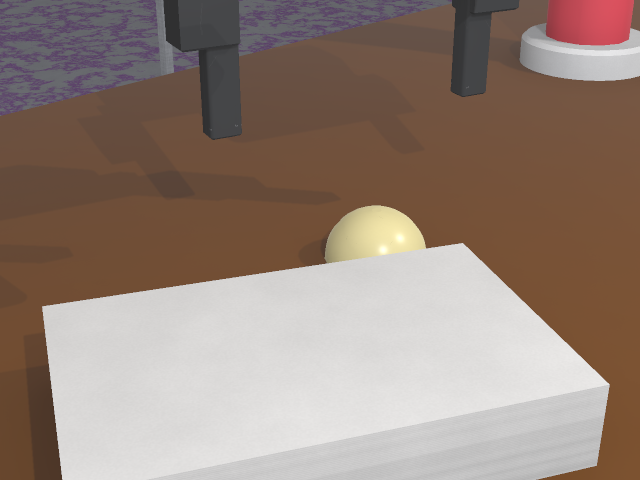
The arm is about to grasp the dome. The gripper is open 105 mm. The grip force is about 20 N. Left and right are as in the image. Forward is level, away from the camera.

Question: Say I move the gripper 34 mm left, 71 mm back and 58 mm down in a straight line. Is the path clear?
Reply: No.
